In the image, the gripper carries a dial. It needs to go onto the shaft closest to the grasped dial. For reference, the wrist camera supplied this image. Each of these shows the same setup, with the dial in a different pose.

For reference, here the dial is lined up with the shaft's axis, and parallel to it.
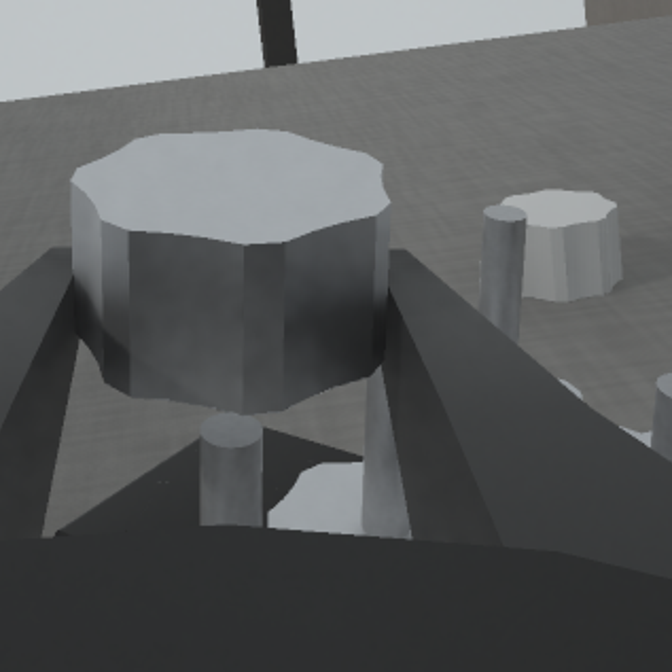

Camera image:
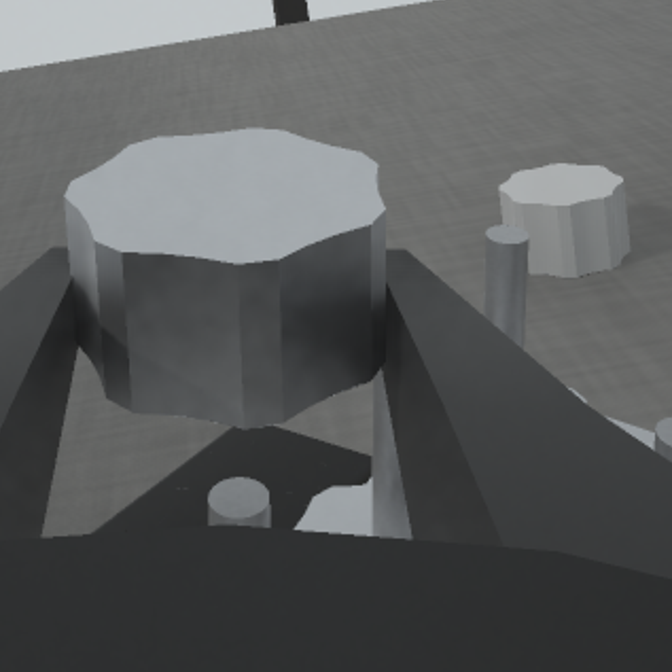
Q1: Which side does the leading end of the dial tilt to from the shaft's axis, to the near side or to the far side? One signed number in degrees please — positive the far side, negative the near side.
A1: 0.0
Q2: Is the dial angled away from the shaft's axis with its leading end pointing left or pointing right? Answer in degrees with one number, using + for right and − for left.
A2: 0.3
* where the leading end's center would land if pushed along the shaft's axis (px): [238, 496]
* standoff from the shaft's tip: 19 mm

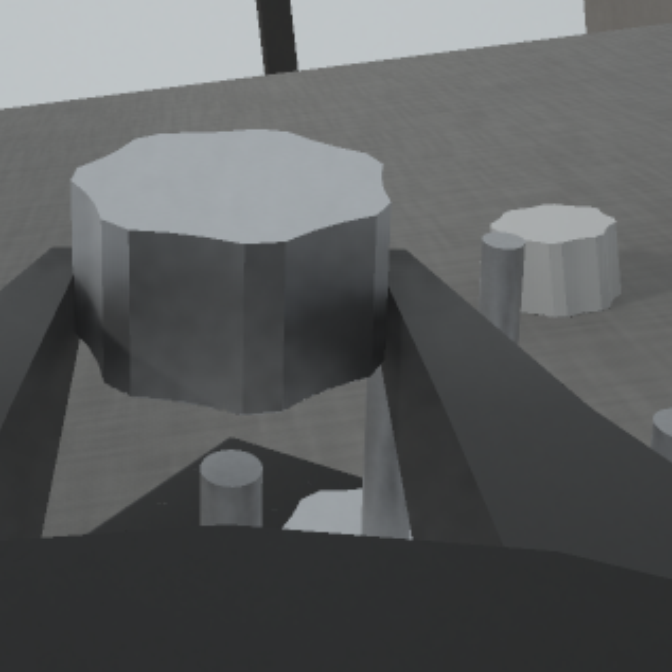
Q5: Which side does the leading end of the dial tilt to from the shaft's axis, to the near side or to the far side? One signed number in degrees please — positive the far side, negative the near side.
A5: -0.1
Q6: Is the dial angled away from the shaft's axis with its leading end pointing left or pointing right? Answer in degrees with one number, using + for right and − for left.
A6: -0.1
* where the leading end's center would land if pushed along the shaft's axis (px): [231, 468]
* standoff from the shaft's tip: 15 mm

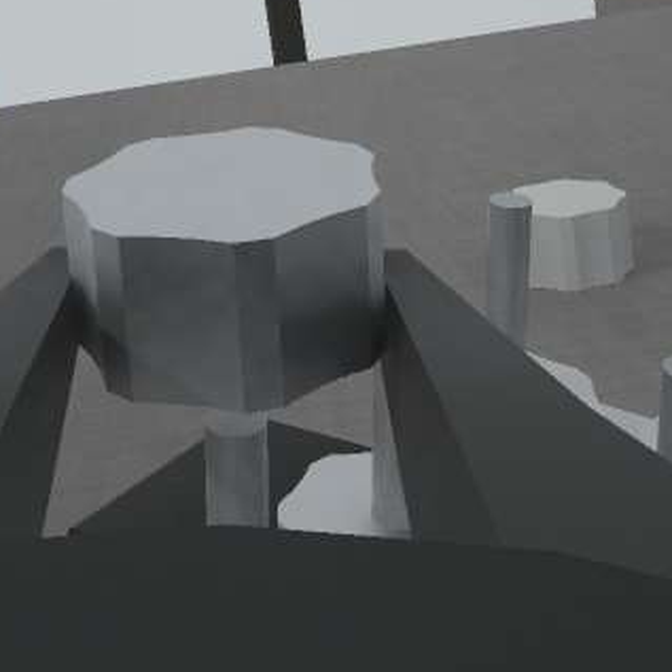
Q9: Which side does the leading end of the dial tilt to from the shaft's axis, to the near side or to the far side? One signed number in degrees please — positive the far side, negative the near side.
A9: -0.1
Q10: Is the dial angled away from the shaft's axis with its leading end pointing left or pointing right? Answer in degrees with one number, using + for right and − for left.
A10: 2.7
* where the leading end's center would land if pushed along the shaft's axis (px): [235, 419]
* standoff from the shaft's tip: 10 mm

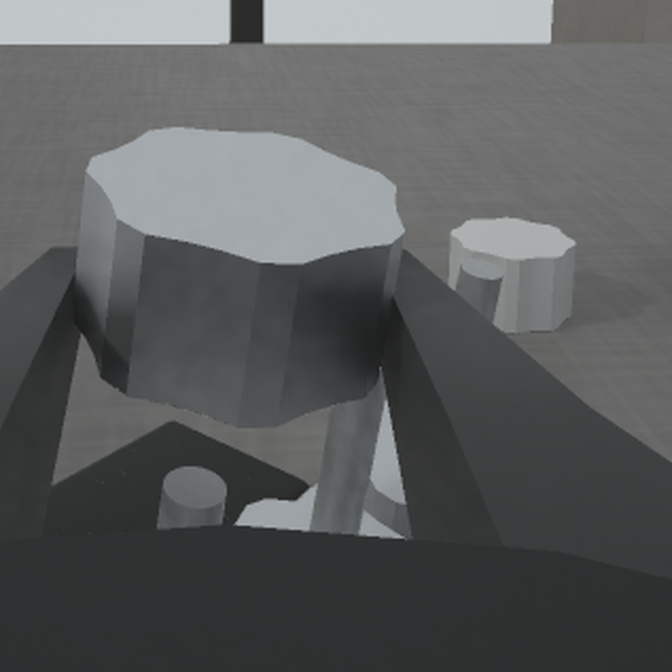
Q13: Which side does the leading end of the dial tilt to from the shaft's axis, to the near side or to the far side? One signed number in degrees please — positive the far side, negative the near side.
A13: 0.5
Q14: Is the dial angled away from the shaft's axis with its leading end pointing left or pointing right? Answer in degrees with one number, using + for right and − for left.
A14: 0.7
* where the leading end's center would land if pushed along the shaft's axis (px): [207, 462]
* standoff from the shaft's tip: 15 mm

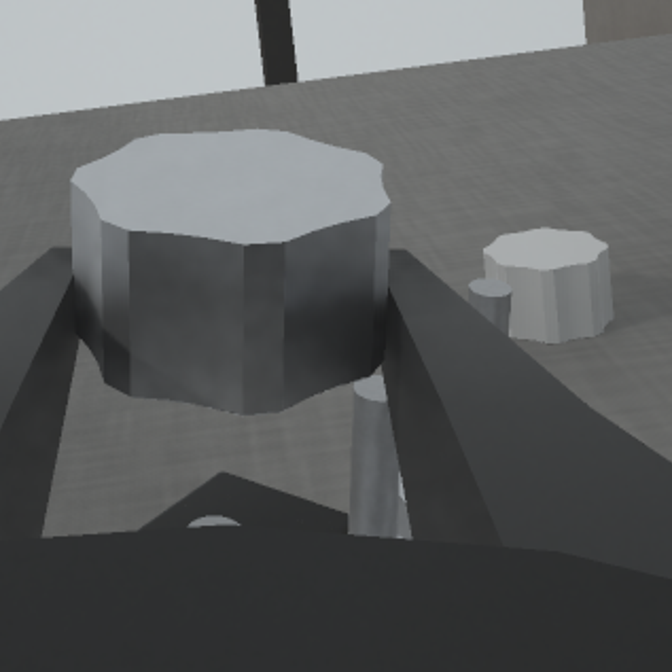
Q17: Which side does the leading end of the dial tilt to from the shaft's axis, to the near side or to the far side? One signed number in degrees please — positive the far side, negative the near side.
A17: 0.0
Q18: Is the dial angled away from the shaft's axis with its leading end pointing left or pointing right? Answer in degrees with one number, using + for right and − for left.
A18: 0.0
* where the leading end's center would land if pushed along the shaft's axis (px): [230, 532]
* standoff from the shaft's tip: 23 mm

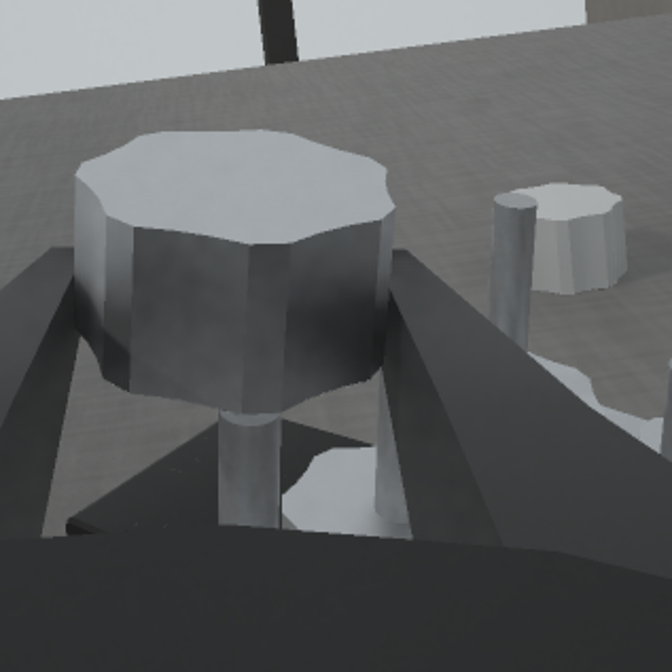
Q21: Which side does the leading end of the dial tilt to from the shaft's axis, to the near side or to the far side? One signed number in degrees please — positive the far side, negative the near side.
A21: -0.1
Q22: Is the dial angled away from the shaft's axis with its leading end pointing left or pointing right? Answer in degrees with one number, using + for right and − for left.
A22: -2.0
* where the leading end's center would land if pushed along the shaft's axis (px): [230, 418]
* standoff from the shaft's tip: 10 mm

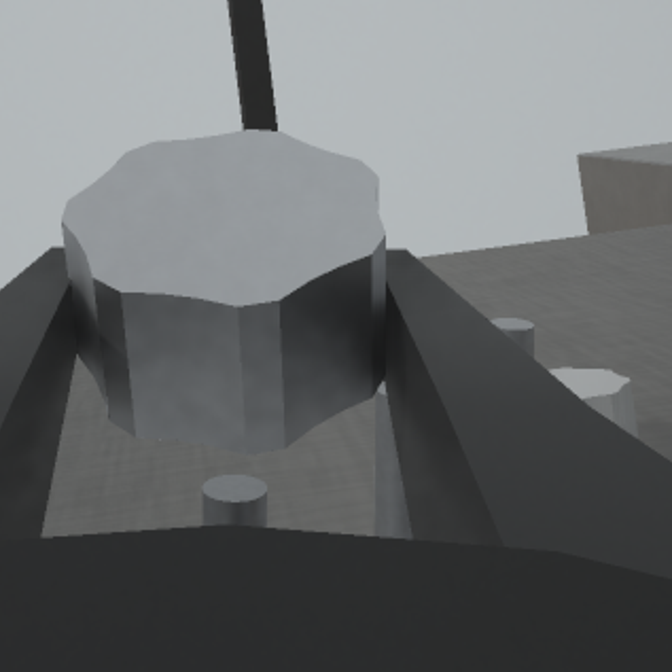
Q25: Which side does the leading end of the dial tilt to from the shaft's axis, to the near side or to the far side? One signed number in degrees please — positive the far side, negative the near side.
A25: 21.6
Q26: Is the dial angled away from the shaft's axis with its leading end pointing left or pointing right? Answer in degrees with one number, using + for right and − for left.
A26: 3.2
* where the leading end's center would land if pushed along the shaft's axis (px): [233, 474]
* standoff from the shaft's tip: 13 mm
